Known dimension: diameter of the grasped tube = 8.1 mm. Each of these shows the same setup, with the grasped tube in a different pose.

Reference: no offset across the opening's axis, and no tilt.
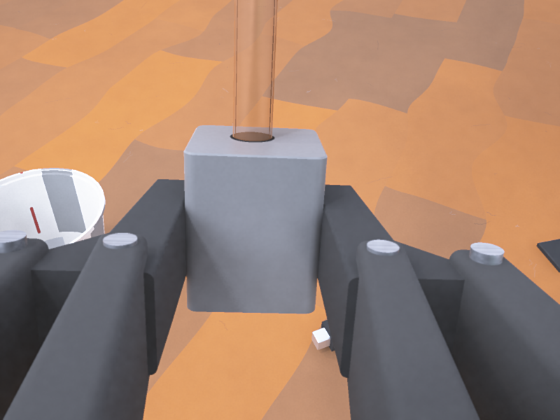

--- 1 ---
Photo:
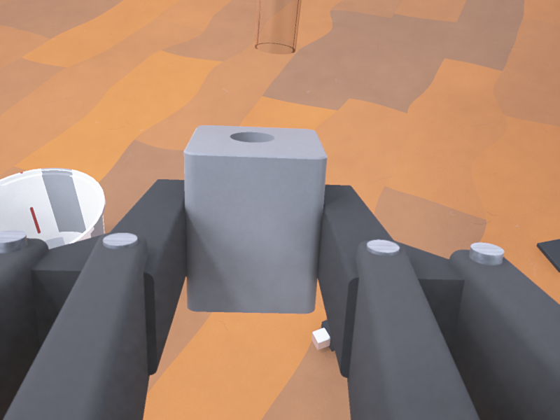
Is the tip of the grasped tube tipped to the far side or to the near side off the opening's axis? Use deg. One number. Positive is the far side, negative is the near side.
10
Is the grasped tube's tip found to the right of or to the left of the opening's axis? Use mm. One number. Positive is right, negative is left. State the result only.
3.9
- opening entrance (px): (252, 137)
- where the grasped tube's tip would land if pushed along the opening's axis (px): (271, 137)

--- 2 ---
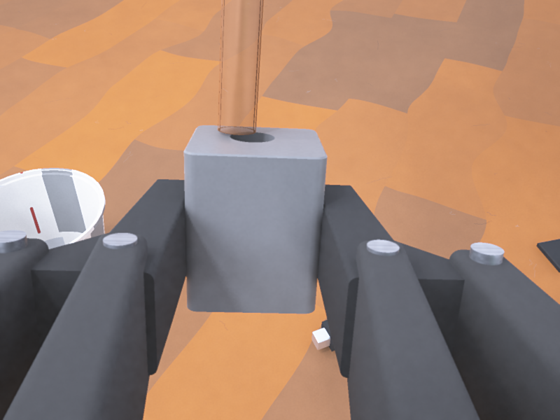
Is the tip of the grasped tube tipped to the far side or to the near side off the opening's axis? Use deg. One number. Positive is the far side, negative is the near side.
0
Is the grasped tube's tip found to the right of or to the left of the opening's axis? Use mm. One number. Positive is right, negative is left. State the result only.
-3.3
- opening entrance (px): (252, 137)
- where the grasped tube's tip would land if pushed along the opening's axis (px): (236, 133)

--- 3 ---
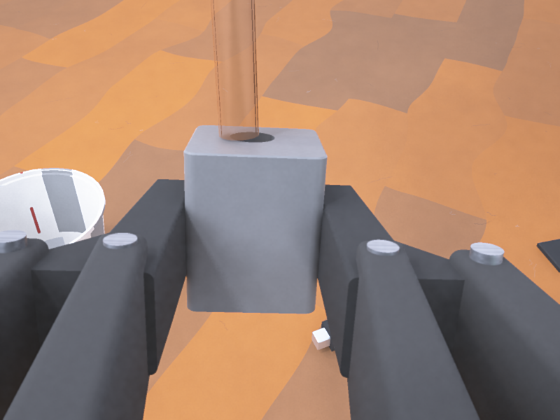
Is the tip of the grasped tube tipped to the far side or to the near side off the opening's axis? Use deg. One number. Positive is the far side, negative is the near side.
4
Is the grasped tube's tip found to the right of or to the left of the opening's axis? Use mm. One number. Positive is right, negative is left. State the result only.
-2.7
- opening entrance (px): (252, 137)
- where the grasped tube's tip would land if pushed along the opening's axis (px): (238, 137)

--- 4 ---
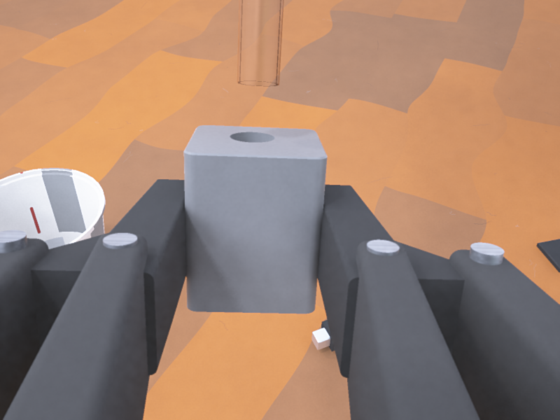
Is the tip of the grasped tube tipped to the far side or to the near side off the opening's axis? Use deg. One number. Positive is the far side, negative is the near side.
-1
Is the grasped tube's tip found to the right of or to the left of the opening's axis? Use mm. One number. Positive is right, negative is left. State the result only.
0.8
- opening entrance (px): (252, 137)
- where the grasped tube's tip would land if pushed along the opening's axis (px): (256, 142)

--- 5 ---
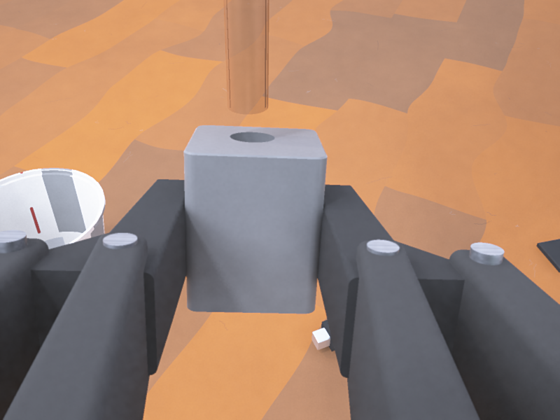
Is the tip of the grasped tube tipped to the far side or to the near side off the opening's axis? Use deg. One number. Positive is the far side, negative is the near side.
13
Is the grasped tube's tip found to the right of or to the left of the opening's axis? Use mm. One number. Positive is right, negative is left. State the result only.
-1.1
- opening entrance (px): (252, 137)
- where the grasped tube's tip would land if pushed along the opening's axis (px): (247, 138)

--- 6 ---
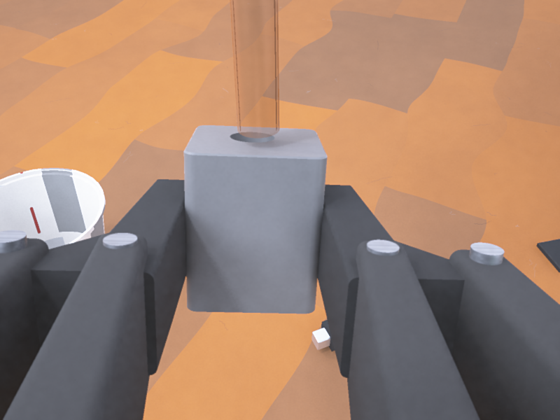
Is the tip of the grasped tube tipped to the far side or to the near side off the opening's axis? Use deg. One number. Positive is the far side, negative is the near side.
13
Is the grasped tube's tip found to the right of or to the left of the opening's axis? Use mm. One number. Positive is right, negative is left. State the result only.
1.2
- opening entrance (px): (252, 137)
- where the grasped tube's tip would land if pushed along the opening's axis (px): (258, 144)

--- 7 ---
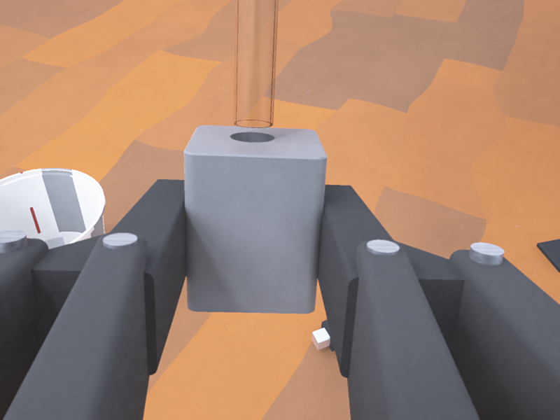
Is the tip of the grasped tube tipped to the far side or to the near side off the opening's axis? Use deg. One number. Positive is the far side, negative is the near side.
0
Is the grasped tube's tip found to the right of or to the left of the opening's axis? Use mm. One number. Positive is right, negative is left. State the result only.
0.1
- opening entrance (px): (252, 137)
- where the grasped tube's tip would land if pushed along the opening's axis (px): (252, 137)
